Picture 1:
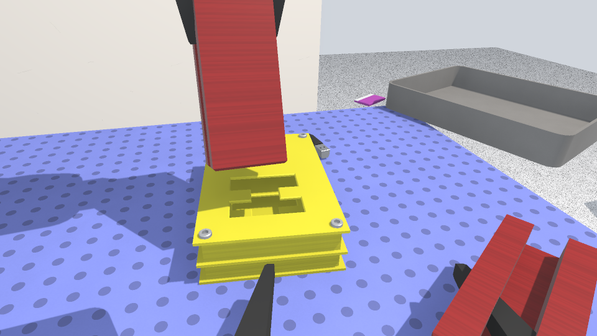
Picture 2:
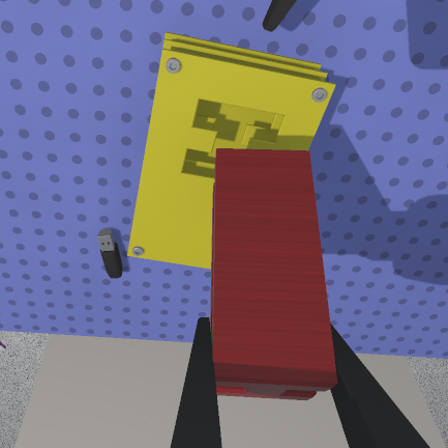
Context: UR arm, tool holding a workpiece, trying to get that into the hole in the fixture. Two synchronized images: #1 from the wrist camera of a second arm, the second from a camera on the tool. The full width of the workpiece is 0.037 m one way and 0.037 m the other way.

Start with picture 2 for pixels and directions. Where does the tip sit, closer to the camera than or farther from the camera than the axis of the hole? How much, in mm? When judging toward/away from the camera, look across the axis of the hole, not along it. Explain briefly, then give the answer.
Picture 2: tip at [256, 173], hole at [231, 146]
Picture 1: tip at [244, 164], hole at [264, 193]
Let g be the gap along the axis, d the offset away from picture 2's camera, and s the offset to the right in picture 2
s ≈ 8.9 mm
In picture 2 it looks 13.5 mm out along the axis: 0.49 g + 0.87 d - 0.04 s = 13.5
In picture 1 it looks 15.9 mm out along the axis: 0.83 g + 0.49 d - 0.26 s = 15.9
Solving: g = 18.8 mm, d = 5.3 mm
Answer: 5.3 mm farther

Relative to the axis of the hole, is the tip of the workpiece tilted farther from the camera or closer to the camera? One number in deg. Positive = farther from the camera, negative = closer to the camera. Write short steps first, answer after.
If it were straight, the workpiece would be seen about 33° from end-on
It's seen about 56° from end-on
Its tail end leans 56 - 33 = 23° farther from the camera, so its tip points closer to the camera
Answer: -23

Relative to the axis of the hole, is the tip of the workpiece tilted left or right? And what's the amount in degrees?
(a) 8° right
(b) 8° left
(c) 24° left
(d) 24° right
a

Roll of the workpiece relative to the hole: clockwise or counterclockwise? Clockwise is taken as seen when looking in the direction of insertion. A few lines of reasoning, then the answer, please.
Across its tip, its midline runs from [216, 172] to [296, 174]
Matched to the hole, that would run from [218, 167] to [294, 179]
So it's rolled about 12° counterclockwise
Answer: Counterclockwise

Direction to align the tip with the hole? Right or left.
Left

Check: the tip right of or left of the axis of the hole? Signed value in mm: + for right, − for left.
8.9
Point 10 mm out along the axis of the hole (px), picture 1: [264, 178]
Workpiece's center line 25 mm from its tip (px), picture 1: [239, 117]
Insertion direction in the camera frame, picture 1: [-0.02, 0.87, 0.49]
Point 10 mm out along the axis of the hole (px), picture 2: [232, 157]
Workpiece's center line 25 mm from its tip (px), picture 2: [258, 224]
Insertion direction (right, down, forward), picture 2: [0.02, -0.58, 0.81]
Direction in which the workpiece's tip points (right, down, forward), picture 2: [0.06, -0.86, 0.51]
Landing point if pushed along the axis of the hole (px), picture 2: [251, 152]
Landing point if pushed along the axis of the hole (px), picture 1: [246, 193]
